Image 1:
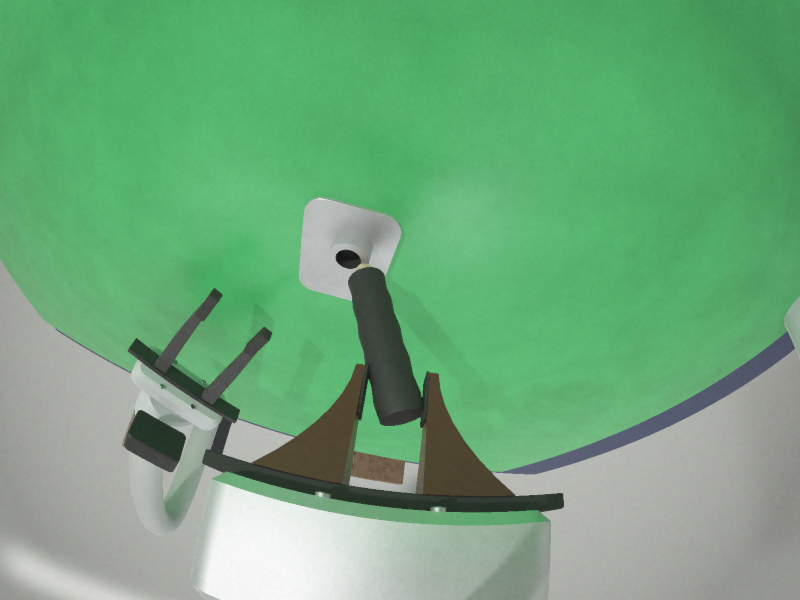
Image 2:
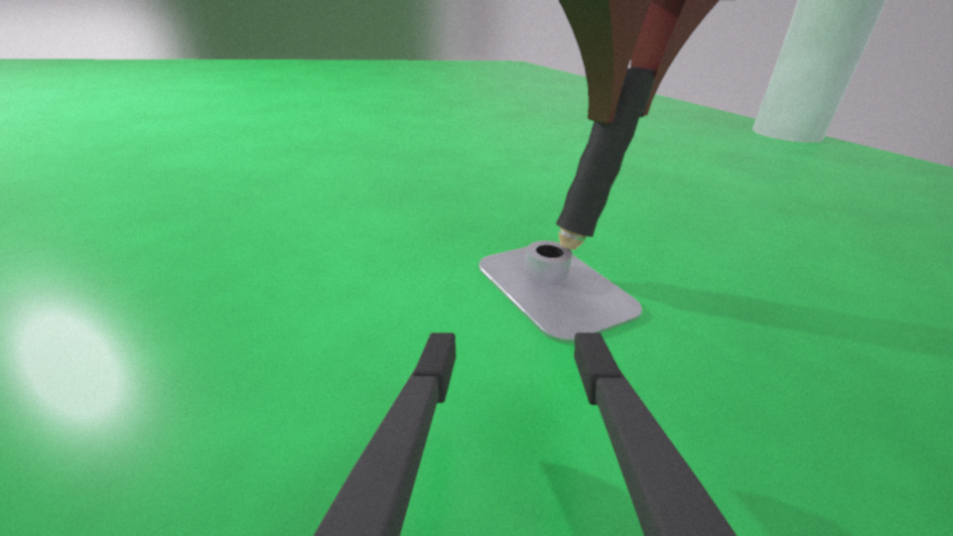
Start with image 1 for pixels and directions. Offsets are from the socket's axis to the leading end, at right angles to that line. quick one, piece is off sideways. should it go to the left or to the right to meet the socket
to the left

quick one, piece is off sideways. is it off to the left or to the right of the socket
to the right

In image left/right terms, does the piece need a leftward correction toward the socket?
Yes

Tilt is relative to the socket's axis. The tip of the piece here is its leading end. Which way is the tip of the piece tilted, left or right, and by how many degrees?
Left, 20 degrees

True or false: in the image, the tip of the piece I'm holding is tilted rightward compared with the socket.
False

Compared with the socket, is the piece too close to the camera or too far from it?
Too far

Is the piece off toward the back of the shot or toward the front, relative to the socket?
Toward the back

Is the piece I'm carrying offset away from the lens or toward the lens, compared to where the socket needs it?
It's offset away from the lens.
